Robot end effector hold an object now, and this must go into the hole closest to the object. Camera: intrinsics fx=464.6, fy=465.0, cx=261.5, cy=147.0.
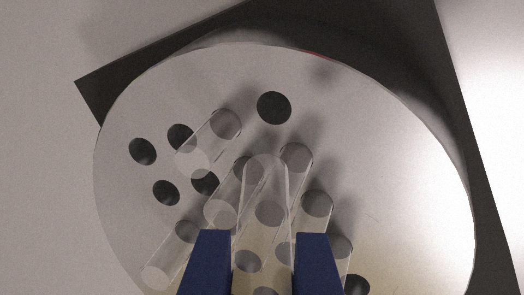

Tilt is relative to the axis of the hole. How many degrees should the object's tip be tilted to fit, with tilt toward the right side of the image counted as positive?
16°
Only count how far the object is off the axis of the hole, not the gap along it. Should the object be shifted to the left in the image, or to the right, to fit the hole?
It should be shifted to the left.
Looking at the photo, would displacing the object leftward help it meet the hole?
Yes
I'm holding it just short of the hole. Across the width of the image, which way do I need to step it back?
To the left.
